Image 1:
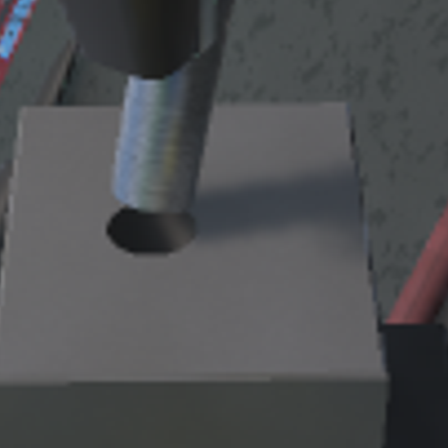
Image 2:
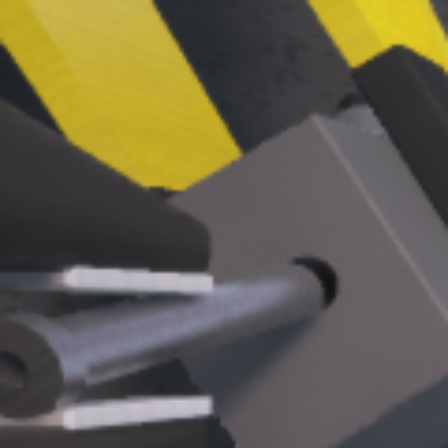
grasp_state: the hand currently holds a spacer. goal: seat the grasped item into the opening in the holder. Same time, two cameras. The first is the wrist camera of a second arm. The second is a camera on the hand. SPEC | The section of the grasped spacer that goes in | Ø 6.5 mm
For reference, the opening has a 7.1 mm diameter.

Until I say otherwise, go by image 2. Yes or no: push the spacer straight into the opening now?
No. Swing the spacer's back end 15° up in the image and 3° towards the camera, pivoting on its tip. Shift the spacer 0.7 mm up in the image. Then slide it straight in.
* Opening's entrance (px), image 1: (152, 227)
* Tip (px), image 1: (152, 193)
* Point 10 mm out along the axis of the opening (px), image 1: (149, 118)
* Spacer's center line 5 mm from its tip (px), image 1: (163, 134)
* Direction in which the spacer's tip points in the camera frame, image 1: [-0.18, 0.83, 0.53]
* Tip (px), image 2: (294, 291)
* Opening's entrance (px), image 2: (307, 285)
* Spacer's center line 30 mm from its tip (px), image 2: (22, 365)
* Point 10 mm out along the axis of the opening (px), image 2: (241, 281)
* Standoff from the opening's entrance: 2.7 mm
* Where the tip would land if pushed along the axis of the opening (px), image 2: (310, 292)
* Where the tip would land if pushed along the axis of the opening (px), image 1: (152, 221)
